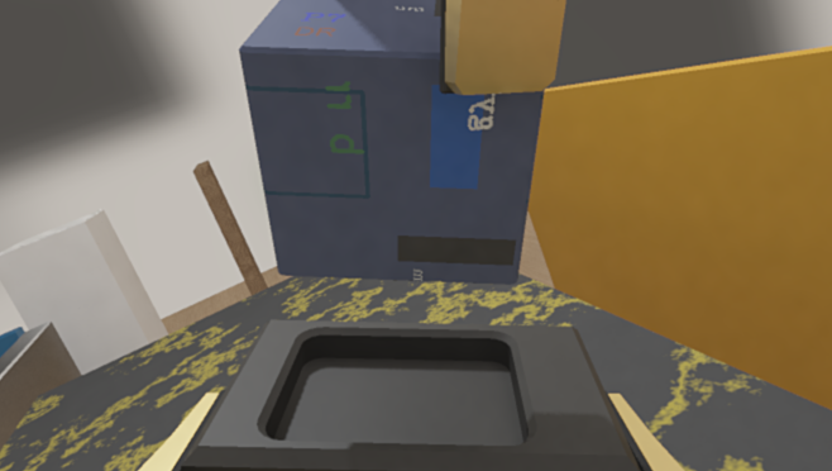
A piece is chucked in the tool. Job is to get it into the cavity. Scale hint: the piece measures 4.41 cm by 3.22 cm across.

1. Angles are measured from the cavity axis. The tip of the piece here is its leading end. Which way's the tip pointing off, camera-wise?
Away from the camera.

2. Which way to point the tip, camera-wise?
Toward the camera.

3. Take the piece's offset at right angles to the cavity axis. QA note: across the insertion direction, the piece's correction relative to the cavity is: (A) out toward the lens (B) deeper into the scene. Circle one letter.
A

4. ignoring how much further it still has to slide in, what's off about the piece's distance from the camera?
it's too far

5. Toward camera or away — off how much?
2.6 mm away from the camera.

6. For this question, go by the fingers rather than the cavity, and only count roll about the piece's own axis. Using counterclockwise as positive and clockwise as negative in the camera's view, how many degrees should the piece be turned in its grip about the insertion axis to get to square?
+33°

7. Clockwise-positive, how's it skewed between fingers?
+33°

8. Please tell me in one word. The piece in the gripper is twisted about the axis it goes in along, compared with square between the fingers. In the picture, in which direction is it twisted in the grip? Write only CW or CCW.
CW
